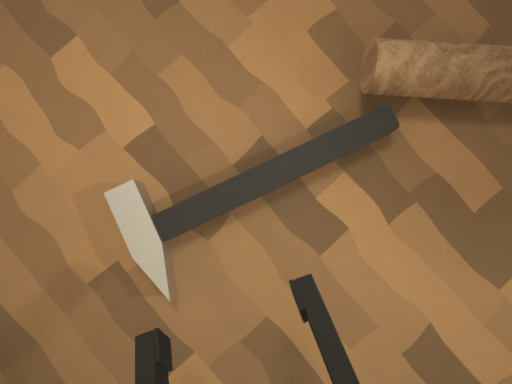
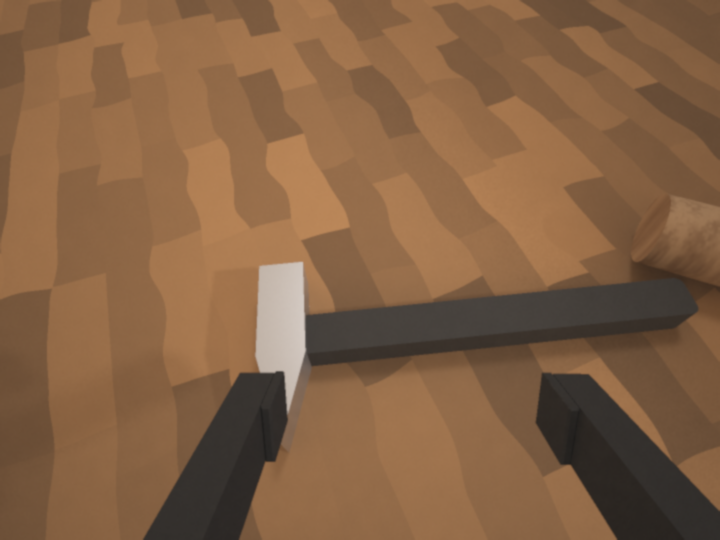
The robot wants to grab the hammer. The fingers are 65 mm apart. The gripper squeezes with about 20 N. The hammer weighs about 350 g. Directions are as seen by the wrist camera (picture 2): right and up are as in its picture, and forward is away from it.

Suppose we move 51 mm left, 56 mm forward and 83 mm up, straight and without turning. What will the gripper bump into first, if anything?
Nothing

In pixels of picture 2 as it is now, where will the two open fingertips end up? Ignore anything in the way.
(182, 144) and (346, 142)
